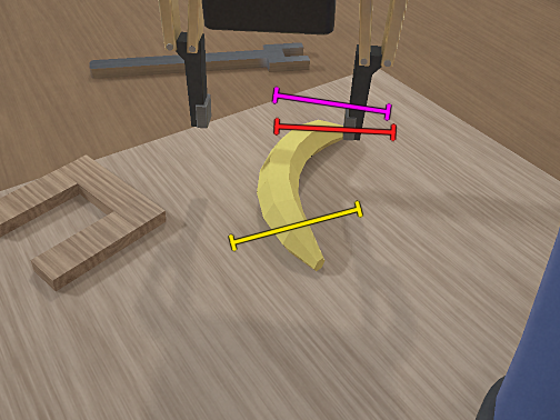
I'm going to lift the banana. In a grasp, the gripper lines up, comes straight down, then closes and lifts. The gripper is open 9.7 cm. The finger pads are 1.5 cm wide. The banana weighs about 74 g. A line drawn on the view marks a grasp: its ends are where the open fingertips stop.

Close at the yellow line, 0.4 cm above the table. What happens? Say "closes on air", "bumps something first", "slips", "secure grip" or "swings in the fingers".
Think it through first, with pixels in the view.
Open fingertips: [232, 242] and [358, 209]
Way in: clear.
The fingers overlap it by 2.1 cm from their tips.
Width at the pads: 2.9 cm
Once gripped, the pads press on it about 5° from head-on.
Weight: about 74 g
Center of mass: [292, 175], 4.6 cm horizontally from the middle of where it's gripped
The pads can hold that.
Answer: secure grip
